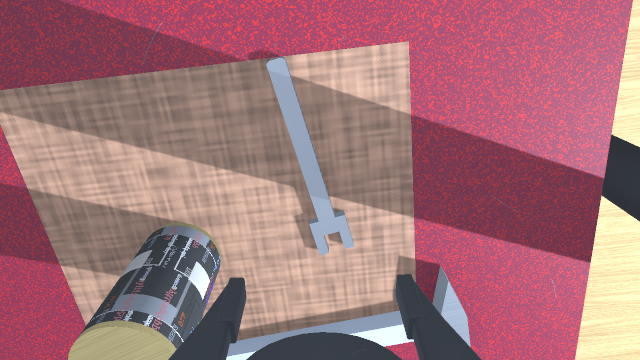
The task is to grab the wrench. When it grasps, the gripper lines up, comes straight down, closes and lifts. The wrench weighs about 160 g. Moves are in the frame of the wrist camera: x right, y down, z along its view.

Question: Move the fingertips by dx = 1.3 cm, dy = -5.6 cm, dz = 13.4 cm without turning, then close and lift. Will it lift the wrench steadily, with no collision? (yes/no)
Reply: yes

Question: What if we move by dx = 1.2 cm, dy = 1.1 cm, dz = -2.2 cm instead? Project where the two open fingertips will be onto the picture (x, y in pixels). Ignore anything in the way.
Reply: (266, 327) and (435, 323)

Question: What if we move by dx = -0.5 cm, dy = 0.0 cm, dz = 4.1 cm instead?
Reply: (249, 269) and (373, 267)

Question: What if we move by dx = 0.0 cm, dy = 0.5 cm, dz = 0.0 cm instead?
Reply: (245, 299) and (395, 296)

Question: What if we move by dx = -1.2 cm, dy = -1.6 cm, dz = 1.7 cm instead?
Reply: (227, 247) and (365, 245)

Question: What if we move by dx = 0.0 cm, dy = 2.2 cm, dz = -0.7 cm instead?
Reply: (242, 340) and (398, 337)

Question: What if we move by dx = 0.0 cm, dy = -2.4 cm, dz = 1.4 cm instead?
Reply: (250, 233) and (390, 230)

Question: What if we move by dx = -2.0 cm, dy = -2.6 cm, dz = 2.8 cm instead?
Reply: (217, 226) and (349, 223)

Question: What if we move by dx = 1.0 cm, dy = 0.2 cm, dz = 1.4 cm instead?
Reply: (270, 285) and (411, 282)
